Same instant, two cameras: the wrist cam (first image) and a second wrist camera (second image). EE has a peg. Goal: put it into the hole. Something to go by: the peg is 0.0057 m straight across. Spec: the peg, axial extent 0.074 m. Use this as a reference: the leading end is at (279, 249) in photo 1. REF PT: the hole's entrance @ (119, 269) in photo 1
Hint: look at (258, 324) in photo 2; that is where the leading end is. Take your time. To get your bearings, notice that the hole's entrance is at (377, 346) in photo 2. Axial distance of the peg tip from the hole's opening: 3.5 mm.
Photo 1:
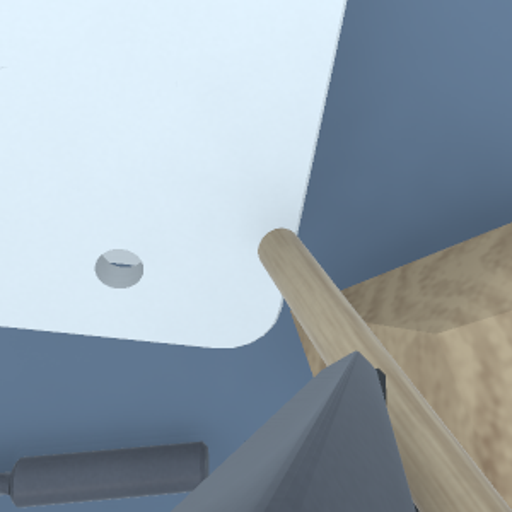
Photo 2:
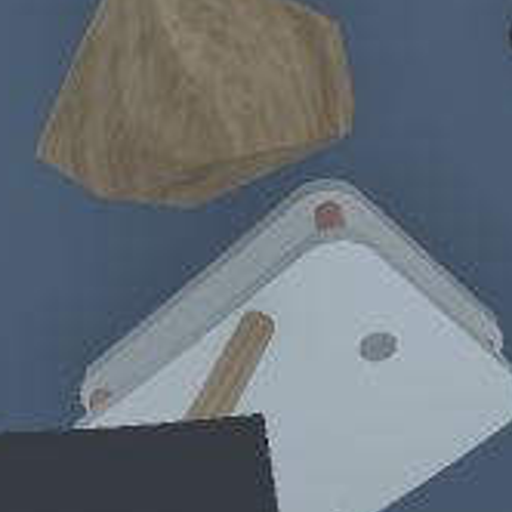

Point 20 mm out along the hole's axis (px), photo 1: (92, 378)
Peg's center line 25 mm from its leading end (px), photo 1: (340, 335)
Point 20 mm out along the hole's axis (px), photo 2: (394, 428)
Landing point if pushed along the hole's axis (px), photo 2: (257, 312)
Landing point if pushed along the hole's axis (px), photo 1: (279, 233)
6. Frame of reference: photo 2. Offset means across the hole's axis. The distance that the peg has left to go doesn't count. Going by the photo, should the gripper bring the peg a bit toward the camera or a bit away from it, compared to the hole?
A bit away from the camera, 11.3 mm.
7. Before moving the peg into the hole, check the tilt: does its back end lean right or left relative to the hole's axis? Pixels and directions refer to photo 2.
Left
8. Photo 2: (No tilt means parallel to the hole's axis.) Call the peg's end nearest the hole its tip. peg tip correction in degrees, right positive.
-20
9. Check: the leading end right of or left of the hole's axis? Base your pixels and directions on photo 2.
Left
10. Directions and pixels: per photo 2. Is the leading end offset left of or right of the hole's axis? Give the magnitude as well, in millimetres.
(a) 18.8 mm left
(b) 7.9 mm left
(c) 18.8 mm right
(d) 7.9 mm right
a
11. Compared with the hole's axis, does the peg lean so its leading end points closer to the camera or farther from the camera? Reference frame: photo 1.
Farther
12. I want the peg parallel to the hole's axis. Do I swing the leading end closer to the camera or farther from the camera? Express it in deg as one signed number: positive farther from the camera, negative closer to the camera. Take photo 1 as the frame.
-16
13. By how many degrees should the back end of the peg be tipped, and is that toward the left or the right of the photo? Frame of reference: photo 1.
13°, toward the left.
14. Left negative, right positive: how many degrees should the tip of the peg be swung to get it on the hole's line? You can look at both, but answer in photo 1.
13°
